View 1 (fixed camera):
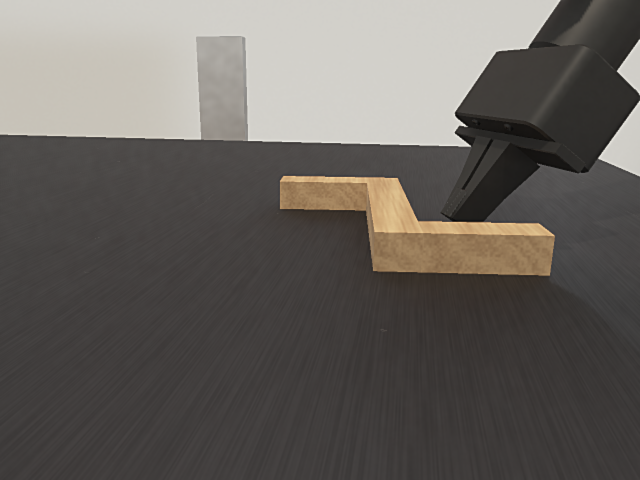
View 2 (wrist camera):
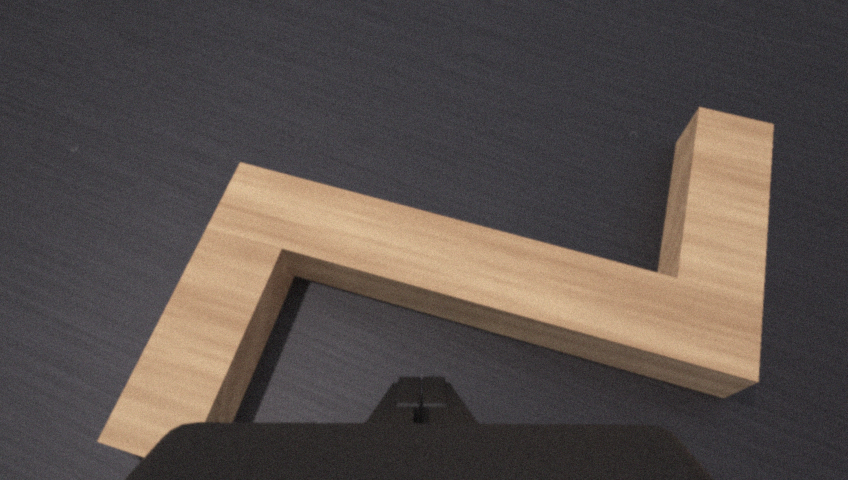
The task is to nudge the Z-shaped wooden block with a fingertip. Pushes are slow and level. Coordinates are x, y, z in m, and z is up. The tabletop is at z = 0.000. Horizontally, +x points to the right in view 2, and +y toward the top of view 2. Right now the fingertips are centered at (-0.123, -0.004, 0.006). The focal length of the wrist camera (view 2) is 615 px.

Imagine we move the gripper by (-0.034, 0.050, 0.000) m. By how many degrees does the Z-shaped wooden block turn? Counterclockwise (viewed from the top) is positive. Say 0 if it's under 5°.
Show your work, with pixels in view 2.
The push goes from (421, 411) to (304, 233).
In view 2, it goes mostly up.
The center of mass is at (474, 276). Projected to the push's height, it's at (474, 281).
The push's line passes left of the center of mass.
Pushing up, left of the center of mass, turns it clockwise.
Answer: -11

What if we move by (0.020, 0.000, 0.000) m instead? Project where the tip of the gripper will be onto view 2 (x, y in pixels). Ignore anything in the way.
(499, 411)
